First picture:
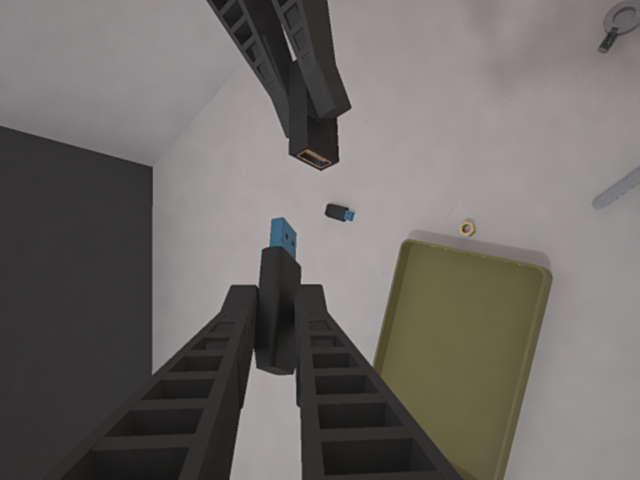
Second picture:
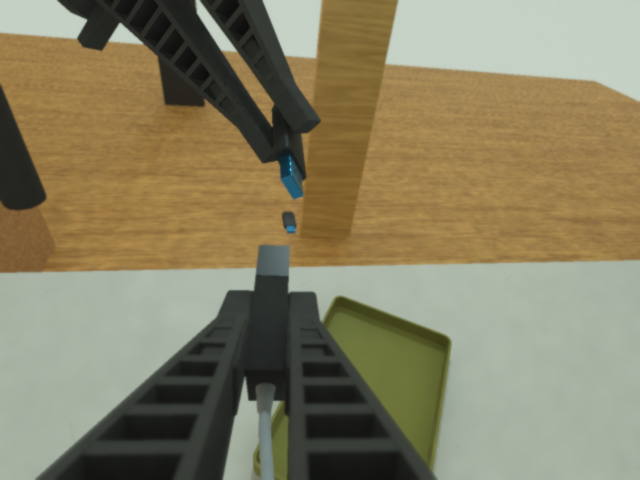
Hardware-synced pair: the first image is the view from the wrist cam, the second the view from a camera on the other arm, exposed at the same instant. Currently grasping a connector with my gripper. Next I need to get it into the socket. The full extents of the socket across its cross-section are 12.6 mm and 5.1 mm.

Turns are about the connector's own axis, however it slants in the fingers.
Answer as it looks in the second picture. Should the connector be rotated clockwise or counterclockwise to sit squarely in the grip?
Counterclockwise
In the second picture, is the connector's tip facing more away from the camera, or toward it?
Toward
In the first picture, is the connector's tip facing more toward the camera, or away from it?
Away
